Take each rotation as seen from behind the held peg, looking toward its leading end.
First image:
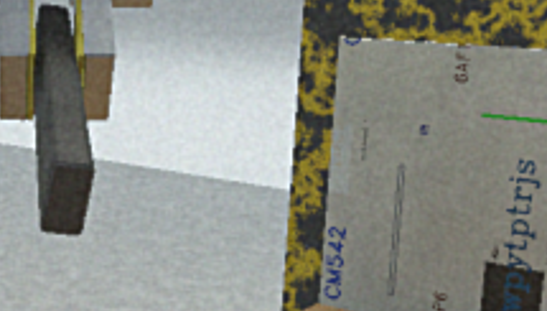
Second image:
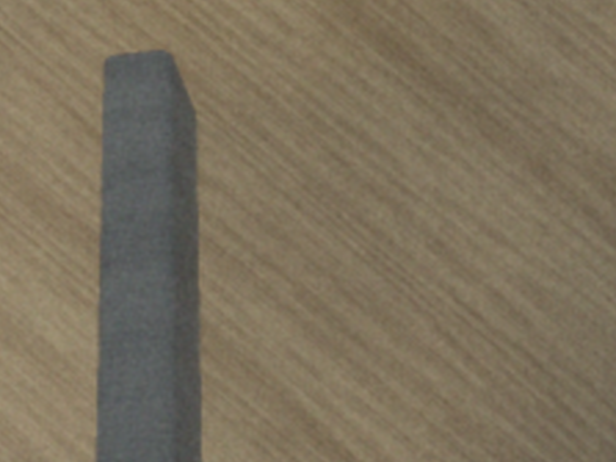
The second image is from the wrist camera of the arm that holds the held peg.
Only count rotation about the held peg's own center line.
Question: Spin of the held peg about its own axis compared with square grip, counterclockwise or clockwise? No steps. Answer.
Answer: counterclockwise

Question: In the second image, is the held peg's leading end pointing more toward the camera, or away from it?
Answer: away

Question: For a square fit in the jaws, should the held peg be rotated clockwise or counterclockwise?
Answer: clockwise
